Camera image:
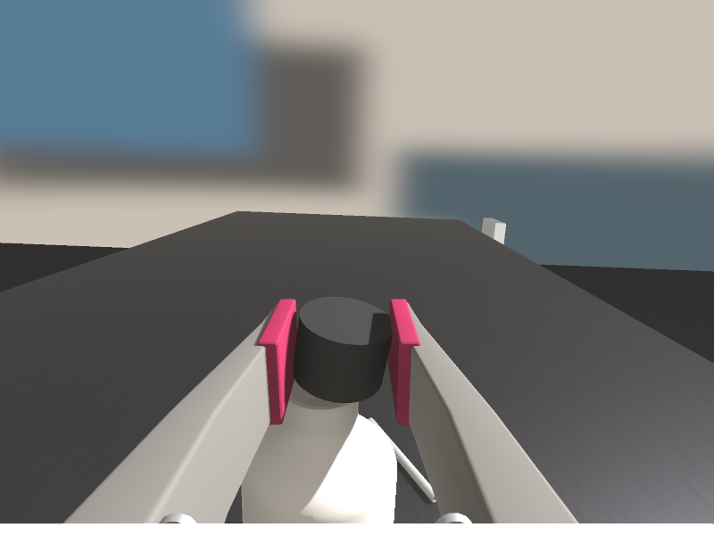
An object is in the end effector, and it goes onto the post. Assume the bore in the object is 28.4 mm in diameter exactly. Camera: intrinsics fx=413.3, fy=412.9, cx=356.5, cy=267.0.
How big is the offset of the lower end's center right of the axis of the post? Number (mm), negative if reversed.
5.5

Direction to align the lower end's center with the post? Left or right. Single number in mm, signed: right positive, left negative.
-5.5

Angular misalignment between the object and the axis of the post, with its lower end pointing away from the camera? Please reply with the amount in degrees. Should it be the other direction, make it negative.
7.9

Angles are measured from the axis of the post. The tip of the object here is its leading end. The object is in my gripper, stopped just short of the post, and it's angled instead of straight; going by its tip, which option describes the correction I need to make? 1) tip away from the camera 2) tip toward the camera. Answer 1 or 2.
2

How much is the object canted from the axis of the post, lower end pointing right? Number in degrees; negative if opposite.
-7.2

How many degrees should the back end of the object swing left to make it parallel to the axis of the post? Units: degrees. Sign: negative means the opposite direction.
7.2

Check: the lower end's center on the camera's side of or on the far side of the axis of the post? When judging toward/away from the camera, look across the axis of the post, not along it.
Far side

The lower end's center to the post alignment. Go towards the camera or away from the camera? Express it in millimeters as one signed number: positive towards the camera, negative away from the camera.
2.7

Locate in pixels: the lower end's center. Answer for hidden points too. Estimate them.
(337, 372)

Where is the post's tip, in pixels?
(321, 389)

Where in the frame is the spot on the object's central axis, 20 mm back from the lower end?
(346, 324)

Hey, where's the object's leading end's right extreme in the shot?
(381, 377)

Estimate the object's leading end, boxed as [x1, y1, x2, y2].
[292, 347, 381, 403]

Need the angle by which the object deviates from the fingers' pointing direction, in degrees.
84.8 degrees

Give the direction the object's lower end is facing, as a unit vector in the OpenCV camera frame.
[-0.17, 0.92, 0.36]

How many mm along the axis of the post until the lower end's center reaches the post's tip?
4.9 mm

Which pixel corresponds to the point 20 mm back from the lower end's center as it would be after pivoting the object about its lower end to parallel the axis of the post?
(338, 320)

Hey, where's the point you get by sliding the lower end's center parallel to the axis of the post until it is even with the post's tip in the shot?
(337, 385)
